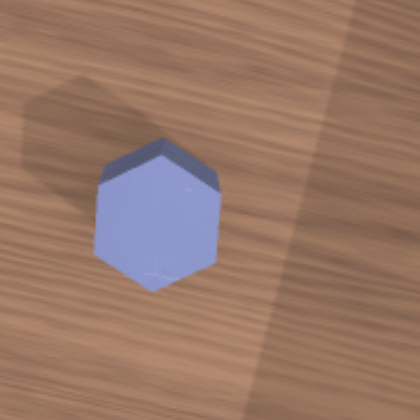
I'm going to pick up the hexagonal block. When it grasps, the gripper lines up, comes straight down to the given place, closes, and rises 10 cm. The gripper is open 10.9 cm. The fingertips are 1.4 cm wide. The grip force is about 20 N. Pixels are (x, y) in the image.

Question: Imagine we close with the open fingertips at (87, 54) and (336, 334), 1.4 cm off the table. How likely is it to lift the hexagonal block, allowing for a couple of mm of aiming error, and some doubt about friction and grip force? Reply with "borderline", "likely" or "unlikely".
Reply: borderline
